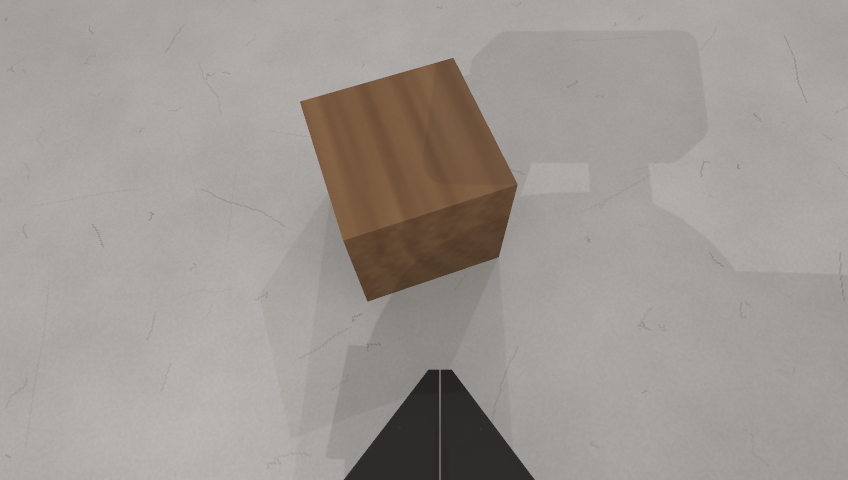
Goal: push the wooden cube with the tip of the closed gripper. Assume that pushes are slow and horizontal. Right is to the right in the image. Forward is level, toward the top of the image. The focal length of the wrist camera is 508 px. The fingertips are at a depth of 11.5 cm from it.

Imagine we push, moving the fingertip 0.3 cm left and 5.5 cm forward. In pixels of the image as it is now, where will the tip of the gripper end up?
(425, 192)

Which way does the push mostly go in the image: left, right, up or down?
up

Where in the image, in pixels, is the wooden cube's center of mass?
(408, 186)

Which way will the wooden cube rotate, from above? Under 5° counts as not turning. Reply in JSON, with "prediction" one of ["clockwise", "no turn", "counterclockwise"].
{"prediction": "counterclockwise"}
